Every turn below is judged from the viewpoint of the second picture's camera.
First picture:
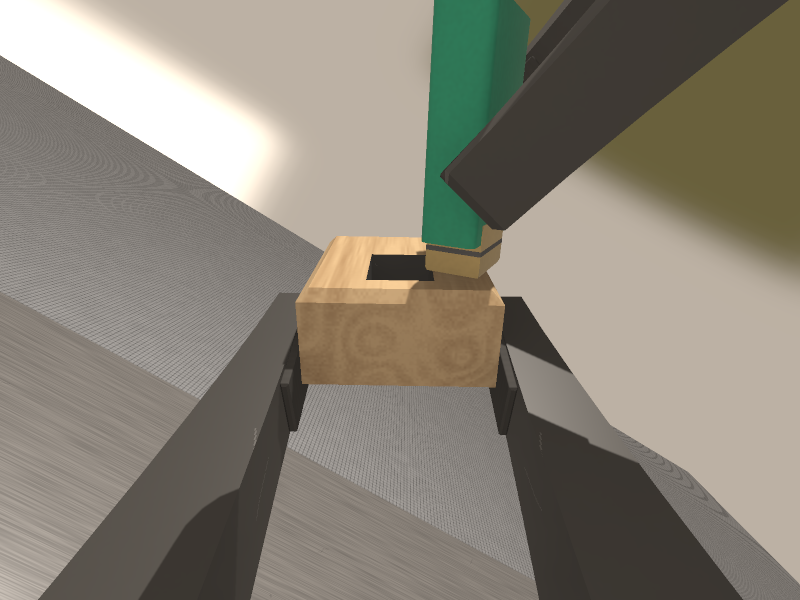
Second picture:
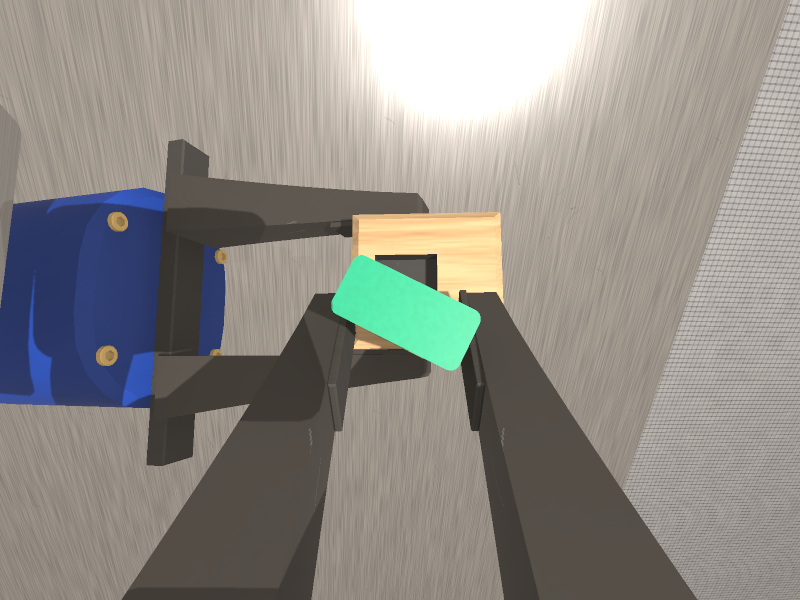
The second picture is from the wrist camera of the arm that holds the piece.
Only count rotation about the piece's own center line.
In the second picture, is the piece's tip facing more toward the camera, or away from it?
Away
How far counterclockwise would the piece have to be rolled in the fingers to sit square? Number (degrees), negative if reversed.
+26.9
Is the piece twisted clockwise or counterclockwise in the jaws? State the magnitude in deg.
Clockwise, 26.9 degrees
